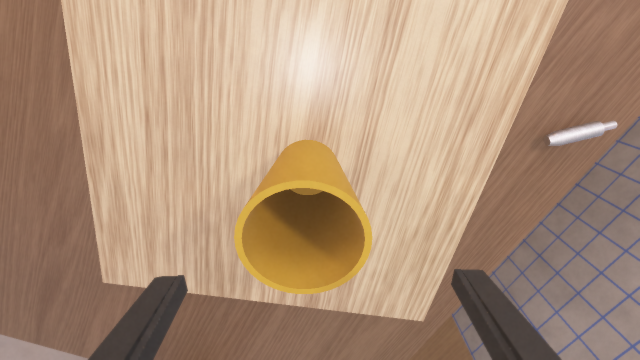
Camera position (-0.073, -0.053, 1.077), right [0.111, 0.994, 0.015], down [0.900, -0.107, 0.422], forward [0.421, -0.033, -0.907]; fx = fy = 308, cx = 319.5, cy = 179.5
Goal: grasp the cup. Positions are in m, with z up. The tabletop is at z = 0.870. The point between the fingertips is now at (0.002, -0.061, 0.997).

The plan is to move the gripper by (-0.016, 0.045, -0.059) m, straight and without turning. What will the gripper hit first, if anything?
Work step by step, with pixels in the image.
Path of the gripper's tip: (319, 279) to (405, 158)
Height above the table: 0.127 m to 0.067 m
After 0.049 m, a finger hits the cup at (276, 187).
Answer: The cup
